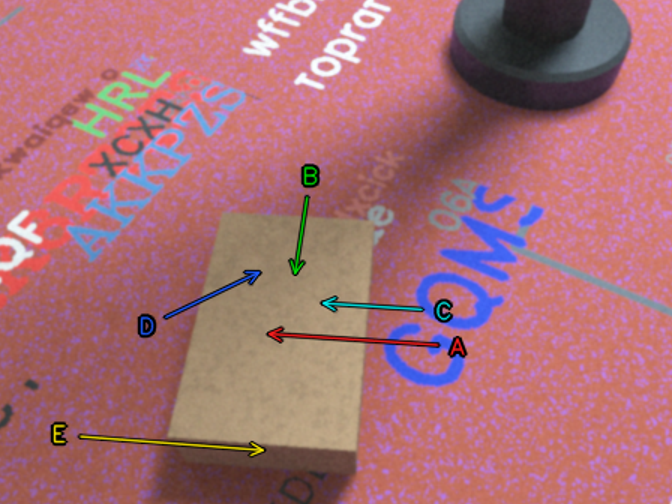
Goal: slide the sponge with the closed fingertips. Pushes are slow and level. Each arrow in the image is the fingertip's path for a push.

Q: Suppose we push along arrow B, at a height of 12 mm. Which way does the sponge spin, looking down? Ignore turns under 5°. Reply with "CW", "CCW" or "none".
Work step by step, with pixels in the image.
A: The push goes from (307, 196) to (295, 273).
In the image, it goes mostly down.
The center of mass is at (285, 335).
The push's line passes through the center of mass.
Pushing down, through the center of mass, slides it with almost no turn.
Answer: none
